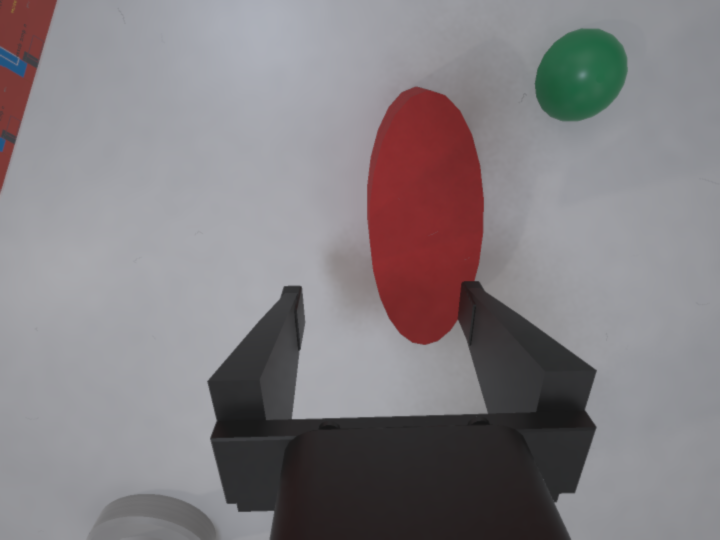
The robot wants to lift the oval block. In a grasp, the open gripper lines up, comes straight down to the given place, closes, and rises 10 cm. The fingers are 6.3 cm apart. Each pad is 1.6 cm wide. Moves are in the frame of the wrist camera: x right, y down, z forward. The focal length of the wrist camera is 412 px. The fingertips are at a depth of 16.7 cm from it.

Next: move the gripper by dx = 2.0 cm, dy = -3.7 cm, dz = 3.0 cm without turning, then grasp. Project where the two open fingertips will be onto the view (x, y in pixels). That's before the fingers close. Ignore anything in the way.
(355, 222) and (486, 219)

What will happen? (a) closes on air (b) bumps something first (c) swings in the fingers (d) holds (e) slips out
d

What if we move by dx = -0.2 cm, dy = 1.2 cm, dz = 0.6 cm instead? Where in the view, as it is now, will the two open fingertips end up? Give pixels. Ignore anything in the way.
(300, 332) and (449, 328)

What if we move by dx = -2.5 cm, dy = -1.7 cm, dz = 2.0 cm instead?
(254, 263) and (393, 260)

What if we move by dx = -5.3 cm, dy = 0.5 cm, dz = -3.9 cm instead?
(114, 330) and (318, 325)
